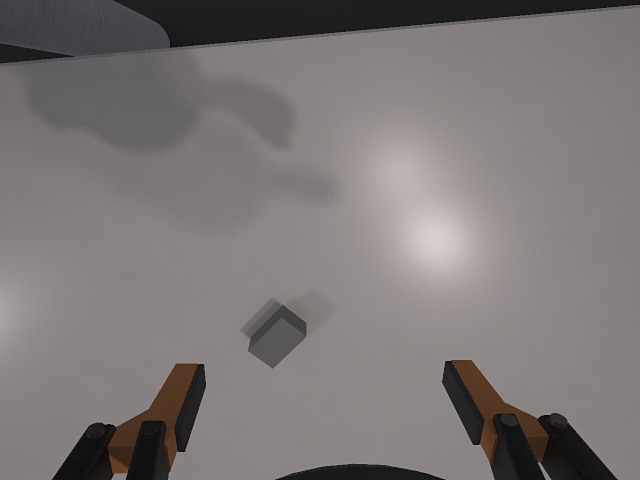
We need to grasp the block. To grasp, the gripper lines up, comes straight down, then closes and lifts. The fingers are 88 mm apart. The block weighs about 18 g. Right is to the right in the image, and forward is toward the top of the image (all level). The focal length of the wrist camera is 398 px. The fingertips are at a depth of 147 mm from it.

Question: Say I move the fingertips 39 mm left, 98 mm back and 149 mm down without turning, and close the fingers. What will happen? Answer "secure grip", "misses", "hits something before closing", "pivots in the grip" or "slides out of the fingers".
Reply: slides out of the fingers

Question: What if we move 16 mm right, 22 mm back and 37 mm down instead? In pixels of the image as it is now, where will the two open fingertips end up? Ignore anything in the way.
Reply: (260, 359) and (443, 357)

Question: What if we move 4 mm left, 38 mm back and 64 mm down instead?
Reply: (230, 355) and (390, 353)
